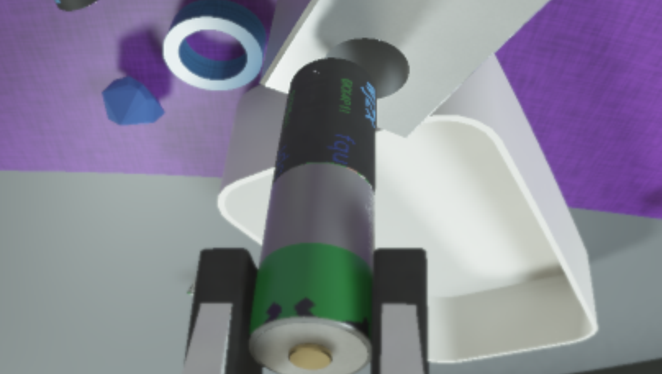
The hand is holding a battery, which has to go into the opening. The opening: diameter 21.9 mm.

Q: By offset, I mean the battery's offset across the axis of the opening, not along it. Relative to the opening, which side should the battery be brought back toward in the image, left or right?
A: Right
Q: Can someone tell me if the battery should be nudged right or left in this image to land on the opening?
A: It should be nudged right.
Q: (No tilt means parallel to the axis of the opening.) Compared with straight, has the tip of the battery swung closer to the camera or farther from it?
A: farther
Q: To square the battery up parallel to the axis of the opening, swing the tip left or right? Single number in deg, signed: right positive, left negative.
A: 0
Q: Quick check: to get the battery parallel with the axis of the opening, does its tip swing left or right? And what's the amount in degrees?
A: 0°
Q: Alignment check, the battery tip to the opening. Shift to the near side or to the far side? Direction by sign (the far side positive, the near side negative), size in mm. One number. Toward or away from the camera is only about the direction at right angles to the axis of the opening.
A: 0.8
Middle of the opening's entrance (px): (365, 70)
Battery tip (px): (332, 93)
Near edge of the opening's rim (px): (369, 38)
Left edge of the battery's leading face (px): (289, 90)
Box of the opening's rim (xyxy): [321, 38, 409, 99]
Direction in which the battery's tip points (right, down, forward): [-0.01, -0.82, 0.57]
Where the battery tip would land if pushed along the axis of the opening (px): (335, 66)
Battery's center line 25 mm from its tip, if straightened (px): (325, 176)
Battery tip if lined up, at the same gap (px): (364, 97)
